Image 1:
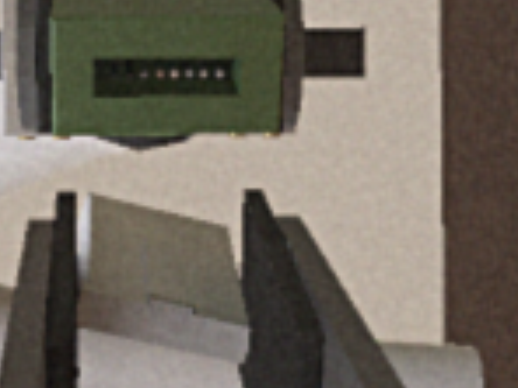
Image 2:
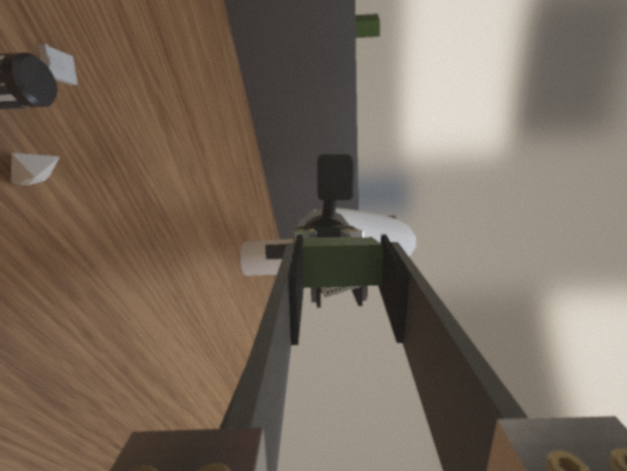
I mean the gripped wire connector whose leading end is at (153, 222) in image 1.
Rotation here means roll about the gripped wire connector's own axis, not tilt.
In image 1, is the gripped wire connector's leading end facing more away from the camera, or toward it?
Away
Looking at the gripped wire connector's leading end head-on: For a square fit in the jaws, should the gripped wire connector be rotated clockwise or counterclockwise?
Clockwise
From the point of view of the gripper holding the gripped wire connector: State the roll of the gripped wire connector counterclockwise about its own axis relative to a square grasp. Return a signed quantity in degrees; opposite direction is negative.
-16
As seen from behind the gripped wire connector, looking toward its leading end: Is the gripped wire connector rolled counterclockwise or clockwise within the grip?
Clockwise
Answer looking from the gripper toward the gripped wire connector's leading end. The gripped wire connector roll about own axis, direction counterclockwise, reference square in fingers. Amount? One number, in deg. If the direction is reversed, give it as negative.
-16
